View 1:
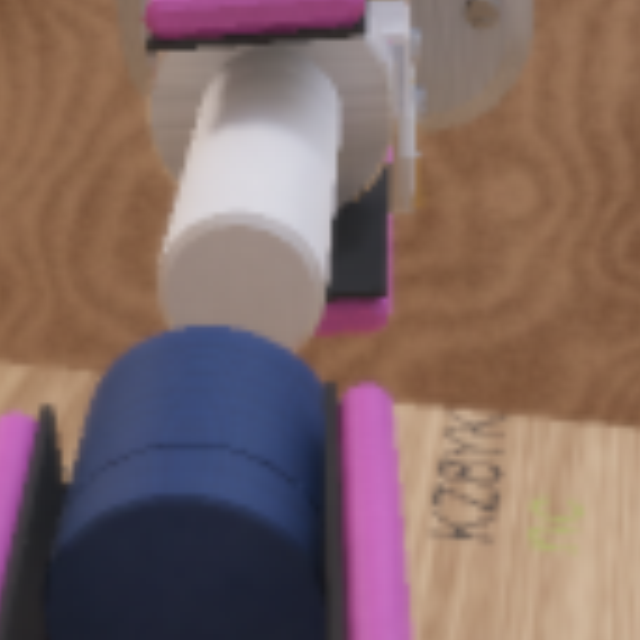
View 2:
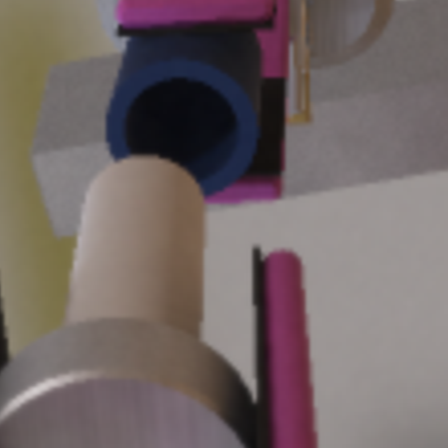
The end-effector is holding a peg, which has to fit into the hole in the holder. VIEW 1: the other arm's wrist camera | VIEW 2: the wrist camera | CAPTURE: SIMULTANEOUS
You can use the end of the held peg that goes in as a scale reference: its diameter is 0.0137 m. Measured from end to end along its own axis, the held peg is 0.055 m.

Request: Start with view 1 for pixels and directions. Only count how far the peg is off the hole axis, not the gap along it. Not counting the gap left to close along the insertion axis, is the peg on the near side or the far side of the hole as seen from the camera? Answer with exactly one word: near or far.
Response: near
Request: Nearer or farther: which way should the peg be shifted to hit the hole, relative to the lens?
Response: Farther
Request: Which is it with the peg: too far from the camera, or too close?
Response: Too close to the camera, 3 mm.
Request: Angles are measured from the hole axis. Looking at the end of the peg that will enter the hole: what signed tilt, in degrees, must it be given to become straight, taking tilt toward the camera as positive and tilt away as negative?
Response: -3°
